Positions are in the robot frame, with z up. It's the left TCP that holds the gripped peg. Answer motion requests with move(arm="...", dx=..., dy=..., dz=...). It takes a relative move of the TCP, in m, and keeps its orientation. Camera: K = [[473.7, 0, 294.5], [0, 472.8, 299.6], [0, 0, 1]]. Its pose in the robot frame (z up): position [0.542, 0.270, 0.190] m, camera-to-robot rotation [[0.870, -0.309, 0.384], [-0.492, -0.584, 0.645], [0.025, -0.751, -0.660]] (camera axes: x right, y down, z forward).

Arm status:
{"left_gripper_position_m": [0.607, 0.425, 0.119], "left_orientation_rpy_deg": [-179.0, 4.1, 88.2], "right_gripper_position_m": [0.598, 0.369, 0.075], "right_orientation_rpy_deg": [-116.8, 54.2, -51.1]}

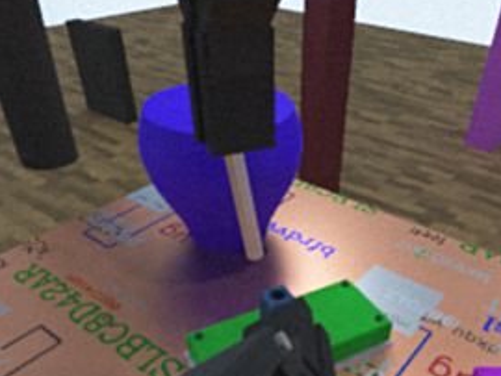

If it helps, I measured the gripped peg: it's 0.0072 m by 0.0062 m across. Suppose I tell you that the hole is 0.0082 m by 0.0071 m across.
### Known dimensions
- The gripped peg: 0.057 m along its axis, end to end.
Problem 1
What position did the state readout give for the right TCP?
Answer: [0.598, 0.369, 0.075]
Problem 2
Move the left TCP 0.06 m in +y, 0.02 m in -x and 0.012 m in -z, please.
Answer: move(arm="left", dx=-0.020, dy=0.060, dz=-0.012)
